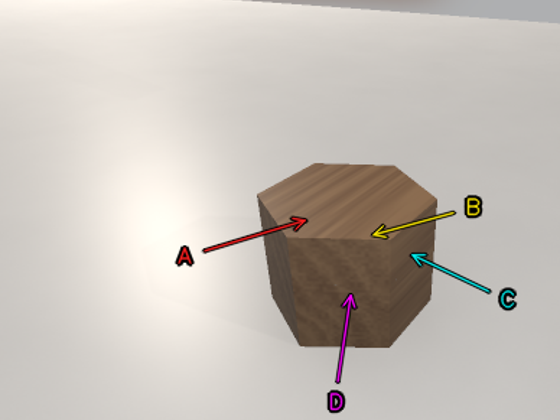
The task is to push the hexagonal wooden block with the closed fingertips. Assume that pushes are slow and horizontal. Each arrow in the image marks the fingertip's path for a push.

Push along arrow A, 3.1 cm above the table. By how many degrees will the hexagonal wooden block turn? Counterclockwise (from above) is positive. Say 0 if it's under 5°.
-24
